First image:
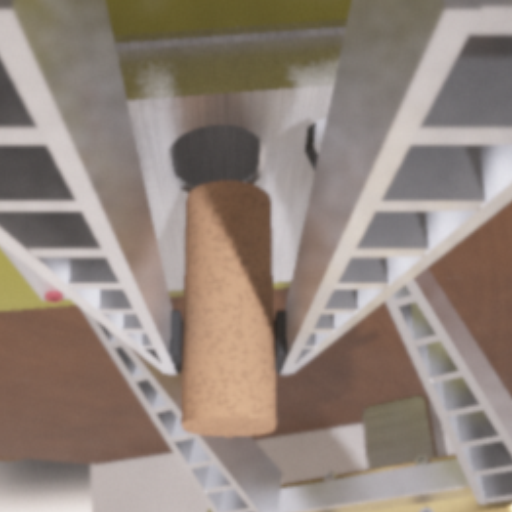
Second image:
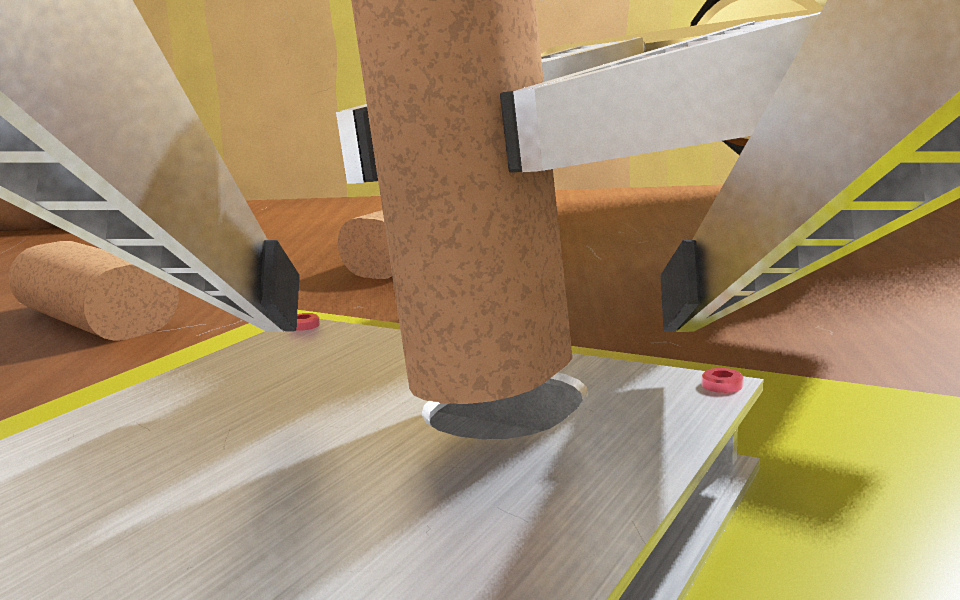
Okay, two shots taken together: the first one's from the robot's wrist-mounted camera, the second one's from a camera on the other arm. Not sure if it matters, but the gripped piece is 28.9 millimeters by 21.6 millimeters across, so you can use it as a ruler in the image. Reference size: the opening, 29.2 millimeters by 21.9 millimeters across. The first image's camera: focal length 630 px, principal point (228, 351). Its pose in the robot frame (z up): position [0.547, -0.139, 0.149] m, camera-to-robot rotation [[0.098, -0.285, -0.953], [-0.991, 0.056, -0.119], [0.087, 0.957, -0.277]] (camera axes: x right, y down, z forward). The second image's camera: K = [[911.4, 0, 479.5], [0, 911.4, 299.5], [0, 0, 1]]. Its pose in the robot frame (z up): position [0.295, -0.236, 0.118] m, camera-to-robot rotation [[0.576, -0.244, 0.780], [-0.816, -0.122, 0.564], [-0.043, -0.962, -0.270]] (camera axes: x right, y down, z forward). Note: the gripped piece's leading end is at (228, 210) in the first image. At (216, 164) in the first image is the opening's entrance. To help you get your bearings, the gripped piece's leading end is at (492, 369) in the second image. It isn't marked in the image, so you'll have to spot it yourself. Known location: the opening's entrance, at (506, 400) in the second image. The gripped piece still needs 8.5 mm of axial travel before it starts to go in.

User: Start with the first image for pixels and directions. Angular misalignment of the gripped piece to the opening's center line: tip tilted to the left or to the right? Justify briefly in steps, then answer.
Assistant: Tip at (228, 210)
50 mm back along its center line: (228, 401)
If it were straight, that would be at (247, 400)
The difference has a component of 18.6 px to the left
At about 4.25 px/mm, that's 18.6 / 4.25 = 4.4 mm
Its back end leans asin(4.4 / 50) = 5° that way, so its tip points to the right
=> Right
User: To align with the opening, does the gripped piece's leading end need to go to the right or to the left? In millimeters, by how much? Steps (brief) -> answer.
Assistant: Tip at (228, 210), opening at (216, 164)
Gap along the axis ≈ 8.5 mm
Pushed straight in, it lands at (225, 181)
Its miss has a component of 7.6 px to the right
Scale that way ≈ 3.93 px/mm
Offset = 7.6 / 3.93 = 1.9 mm
=> Left, 1.9 mm
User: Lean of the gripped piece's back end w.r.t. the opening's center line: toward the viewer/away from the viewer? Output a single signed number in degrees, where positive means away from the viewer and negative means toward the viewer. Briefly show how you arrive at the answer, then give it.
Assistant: If it were straight, the gripped piece would be seen about 61° from end-on
It's seen about 62° from end-on
Its back end leans 62 - 61 = 1° away from the viewer, so its tip points toward the viewer
=> +1
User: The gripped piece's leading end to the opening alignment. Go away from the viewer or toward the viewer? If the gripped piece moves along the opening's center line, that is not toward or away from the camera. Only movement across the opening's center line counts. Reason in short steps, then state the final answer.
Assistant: The first image: tip at (228, 210), opening at (216, 164)
The second image: tip at (492, 369), opening at (506, 400)
Let g be the gap along the axis, d the offset away from the first image's camera, and s the offset to the right in the first image
s ≈ 1.9 mm
In the first image it looks 11.6 mm out along the axis: 0.84 g + 0.54 d = 11.6
In the second image it looks 4.7 mm out along the axis: 0.93 g - 0.34 d - 0.17 s = 4.7
Solving: g = 8.4 mm, d = 8.3 mm
=> Toward
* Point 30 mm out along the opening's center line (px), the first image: (226, 275)
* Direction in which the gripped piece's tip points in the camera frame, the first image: [0.00, -0.96, 0.27]
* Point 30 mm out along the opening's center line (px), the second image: (499, 221)
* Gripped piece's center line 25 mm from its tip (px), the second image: (472, 209)
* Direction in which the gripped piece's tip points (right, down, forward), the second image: [0.12, 0.96, 0.23]
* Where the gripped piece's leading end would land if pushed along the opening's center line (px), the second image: (494, 421)
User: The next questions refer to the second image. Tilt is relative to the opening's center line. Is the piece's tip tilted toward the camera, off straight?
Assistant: Yes.
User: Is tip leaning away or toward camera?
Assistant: toward
